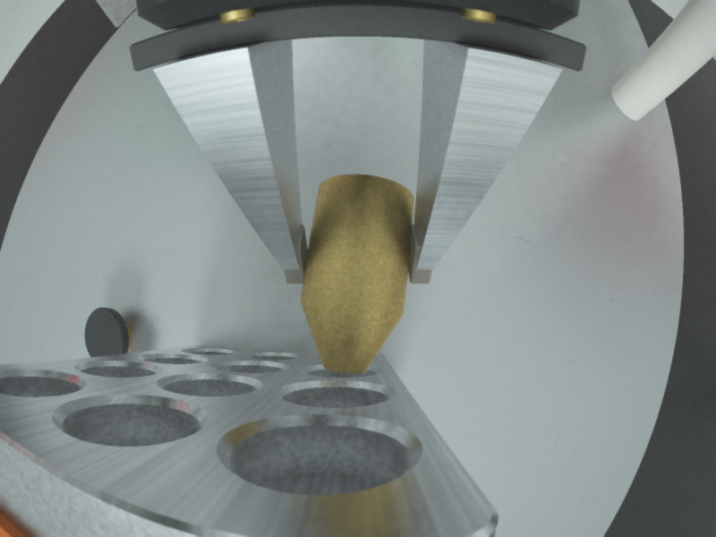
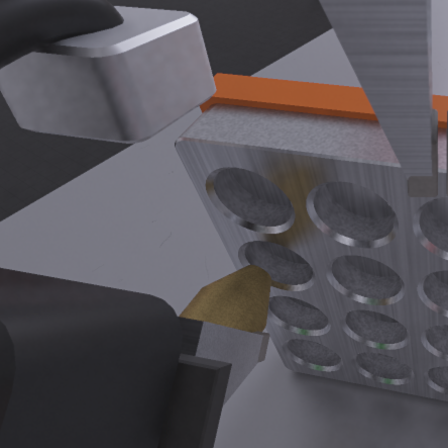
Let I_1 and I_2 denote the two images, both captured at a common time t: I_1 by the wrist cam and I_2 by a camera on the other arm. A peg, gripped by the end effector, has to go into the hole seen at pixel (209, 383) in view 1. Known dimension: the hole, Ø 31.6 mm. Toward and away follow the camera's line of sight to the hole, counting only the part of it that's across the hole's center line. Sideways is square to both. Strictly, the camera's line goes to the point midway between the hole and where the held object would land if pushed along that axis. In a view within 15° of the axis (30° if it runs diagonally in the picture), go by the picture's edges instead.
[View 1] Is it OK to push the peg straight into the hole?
Not yet. Swing the peg's tail end 7 degrees left, pivoting on its tip. Shift the peg 40.6 mm left and 16.9 mm to the far side. Then push it straight in.
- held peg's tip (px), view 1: [344, 369]
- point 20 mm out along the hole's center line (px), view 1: [209, 321]
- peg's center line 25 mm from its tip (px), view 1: [355, 281]
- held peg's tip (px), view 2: [259, 273]
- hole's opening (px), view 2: [365, 281]
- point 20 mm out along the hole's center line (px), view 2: [349, 323]
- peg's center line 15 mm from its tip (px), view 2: [237, 303]
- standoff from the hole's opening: 7.8 mm
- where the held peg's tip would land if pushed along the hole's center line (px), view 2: [267, 258]
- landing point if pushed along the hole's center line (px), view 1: [344, 396]

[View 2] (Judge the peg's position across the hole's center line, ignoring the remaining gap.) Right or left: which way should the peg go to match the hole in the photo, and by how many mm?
Right, 41.8 mm

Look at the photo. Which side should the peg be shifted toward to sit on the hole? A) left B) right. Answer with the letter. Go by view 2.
B
